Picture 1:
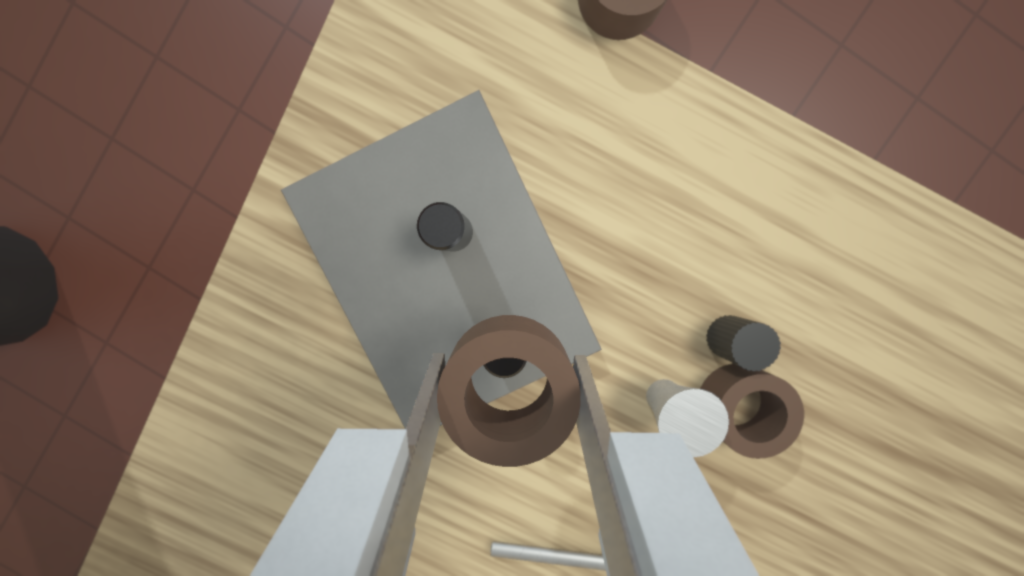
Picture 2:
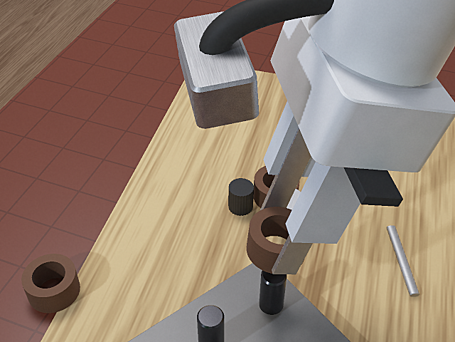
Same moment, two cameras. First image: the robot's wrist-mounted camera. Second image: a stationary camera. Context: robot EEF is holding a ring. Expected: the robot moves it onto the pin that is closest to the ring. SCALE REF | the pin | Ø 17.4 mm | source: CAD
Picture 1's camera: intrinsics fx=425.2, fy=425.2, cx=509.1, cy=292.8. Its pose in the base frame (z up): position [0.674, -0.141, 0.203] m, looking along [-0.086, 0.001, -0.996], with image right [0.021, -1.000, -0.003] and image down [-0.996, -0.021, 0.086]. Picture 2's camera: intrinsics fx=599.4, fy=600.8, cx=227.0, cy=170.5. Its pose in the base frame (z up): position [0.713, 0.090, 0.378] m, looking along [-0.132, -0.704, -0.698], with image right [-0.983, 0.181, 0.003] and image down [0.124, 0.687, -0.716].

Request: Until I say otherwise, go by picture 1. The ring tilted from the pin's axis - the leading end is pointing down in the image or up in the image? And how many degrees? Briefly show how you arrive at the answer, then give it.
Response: Leading end at (509, 374)
20 mm back along its center line: (508, 399)
If it were straight, that would be at (508, 395)
The difference has a component of 4.7 px down in the image
At about 3.65 px/mm, that's 4.7 / 3.65 = 1.3 mm
Its rear end leans asin(1.3 / 20) = 4° that way, so its leading end points up in the image
Answer: Up, 4°
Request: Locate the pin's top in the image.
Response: (504, 356)
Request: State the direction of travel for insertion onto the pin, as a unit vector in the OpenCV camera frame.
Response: [0.00, -0.09, 1.00]
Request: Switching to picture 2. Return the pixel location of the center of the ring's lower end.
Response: (275, 250)
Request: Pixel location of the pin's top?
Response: (274, 274)
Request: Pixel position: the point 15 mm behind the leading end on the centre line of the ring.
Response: (278, 235)
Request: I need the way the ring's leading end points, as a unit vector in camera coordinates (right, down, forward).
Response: [-0.07, 0.72, 0.69]
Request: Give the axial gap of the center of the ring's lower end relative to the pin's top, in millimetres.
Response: 23.2 mm
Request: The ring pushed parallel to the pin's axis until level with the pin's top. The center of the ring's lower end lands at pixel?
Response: (273, 271)
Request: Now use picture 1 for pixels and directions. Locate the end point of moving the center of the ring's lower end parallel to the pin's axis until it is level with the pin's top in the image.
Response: (509, 357)
